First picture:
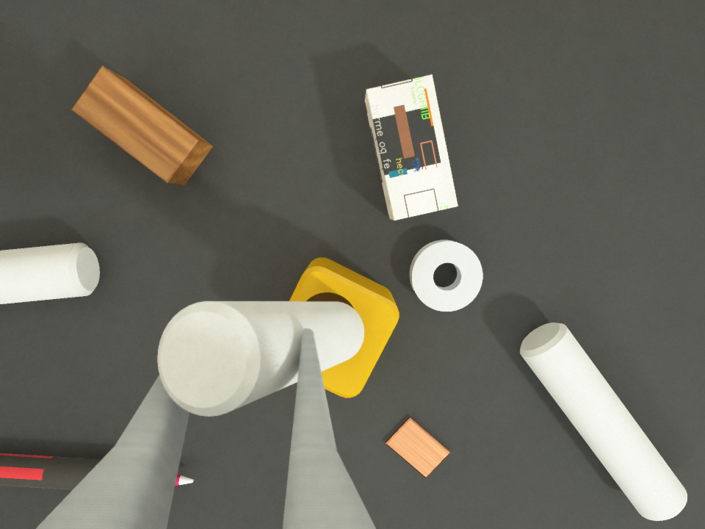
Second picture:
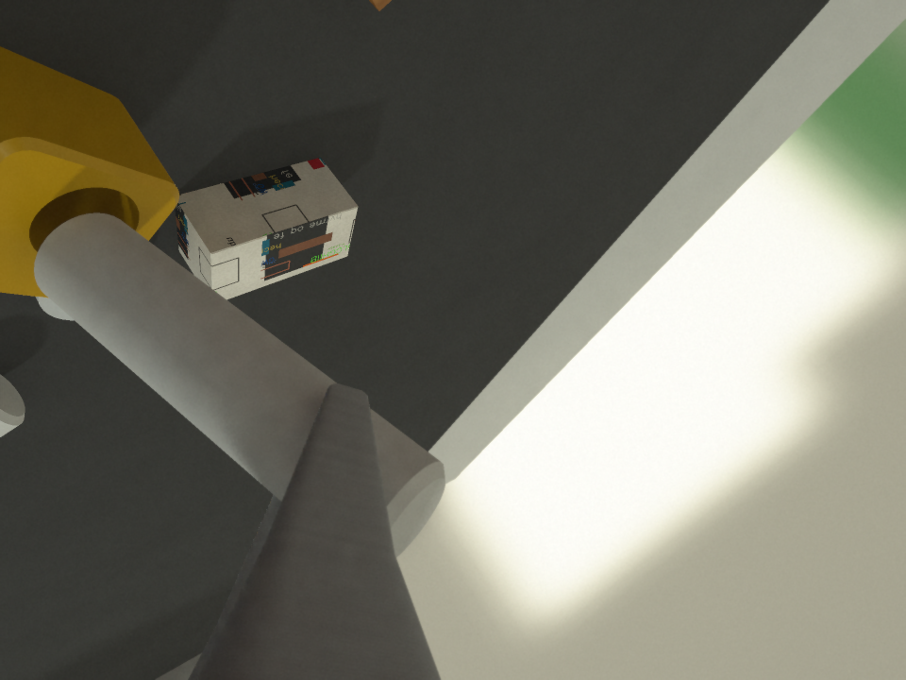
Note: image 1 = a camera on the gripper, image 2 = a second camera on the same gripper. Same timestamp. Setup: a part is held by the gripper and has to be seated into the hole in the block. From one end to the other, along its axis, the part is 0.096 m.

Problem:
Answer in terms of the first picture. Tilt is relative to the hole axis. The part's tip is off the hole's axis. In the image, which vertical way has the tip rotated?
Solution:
Down
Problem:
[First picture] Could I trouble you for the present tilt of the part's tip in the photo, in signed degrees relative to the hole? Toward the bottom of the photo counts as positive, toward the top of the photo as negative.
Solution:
+11°
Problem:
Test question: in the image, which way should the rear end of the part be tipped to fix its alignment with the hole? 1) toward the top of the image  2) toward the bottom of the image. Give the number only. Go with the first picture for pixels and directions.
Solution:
2
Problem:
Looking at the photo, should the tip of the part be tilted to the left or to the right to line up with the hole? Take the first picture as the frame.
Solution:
To the left.
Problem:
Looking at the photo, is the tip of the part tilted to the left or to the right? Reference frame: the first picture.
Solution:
To the right.
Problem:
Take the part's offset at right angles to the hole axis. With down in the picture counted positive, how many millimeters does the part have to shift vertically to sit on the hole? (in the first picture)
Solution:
-3 mm
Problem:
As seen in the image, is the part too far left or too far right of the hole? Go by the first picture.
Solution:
Too far right
